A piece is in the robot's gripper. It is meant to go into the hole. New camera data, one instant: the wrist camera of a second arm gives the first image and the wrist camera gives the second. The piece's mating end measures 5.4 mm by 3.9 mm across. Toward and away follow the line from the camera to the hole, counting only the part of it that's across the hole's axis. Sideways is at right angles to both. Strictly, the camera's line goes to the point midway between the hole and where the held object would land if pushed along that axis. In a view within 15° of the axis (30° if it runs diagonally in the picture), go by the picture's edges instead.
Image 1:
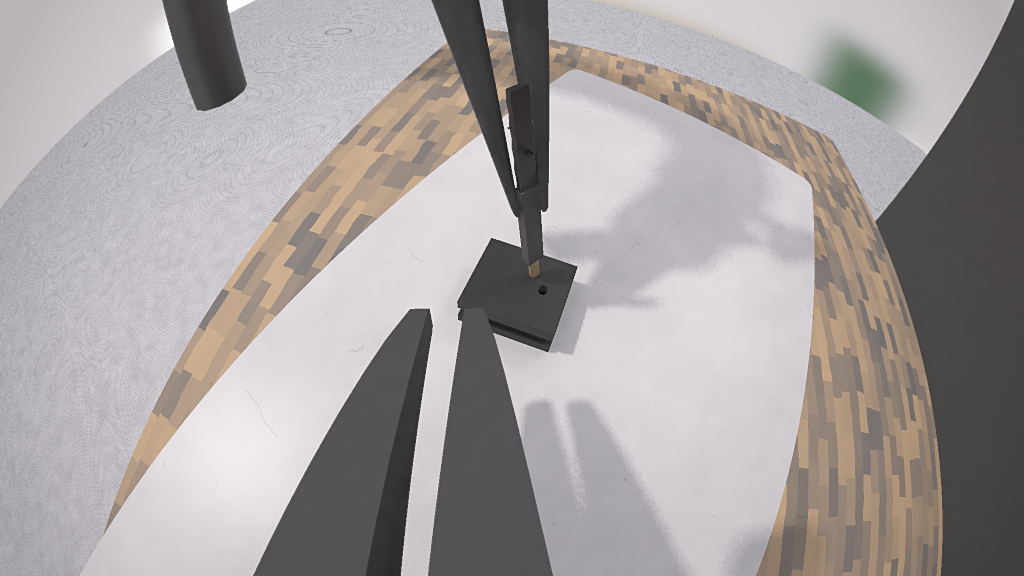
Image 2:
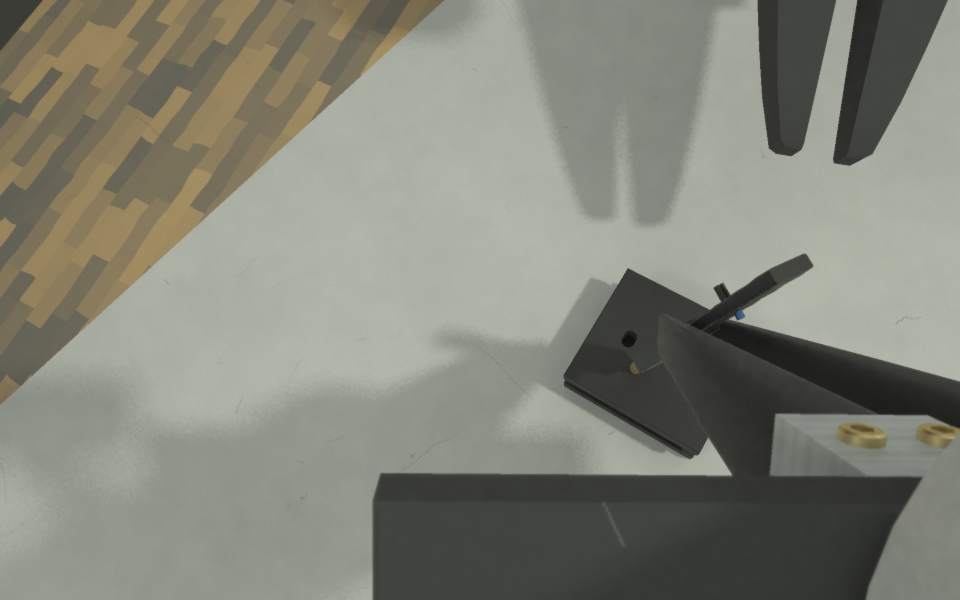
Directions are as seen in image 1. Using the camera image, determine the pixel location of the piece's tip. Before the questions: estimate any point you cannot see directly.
[534, 273]

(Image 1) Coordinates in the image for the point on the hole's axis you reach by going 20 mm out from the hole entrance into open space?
[549, 264]

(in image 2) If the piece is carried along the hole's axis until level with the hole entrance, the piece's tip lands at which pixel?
[637, 367]

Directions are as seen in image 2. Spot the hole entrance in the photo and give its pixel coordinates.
[629, 338]

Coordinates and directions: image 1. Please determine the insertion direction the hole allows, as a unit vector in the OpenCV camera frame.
[-0.08, 0.57, 0.82]

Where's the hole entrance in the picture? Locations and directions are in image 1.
[543, 289]

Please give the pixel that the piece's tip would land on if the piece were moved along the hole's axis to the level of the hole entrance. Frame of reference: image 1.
[534, 274]

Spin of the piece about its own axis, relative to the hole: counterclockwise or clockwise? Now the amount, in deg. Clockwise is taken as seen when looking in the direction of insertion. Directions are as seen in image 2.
33.2 degrees clockwise

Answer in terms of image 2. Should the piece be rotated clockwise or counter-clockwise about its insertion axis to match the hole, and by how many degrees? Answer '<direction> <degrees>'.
counter-clockwise 33.2

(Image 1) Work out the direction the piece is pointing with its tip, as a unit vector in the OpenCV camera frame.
[0.09, 0.58, 0.81]

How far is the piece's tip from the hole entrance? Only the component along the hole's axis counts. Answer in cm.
0.1 cm

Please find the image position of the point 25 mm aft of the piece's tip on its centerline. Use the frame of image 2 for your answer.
[661, 351]

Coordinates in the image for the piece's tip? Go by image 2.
[637, 367]

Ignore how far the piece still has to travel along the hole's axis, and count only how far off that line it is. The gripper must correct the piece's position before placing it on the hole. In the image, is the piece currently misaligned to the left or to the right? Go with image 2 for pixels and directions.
To the right

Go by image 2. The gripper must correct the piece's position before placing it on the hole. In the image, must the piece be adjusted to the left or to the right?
To the left

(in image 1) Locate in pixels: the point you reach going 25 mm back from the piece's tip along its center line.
[531, 239]

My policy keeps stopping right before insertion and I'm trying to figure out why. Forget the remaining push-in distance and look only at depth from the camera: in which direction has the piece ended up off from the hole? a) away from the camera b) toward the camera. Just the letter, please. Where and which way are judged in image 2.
b

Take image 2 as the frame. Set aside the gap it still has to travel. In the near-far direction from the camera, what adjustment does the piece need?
Move it farther from the camera.

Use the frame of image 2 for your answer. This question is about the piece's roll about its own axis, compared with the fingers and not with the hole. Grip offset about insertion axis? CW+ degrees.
-24.8°

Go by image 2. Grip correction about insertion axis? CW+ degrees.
+24.8°

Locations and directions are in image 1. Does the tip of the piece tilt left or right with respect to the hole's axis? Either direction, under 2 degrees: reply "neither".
right
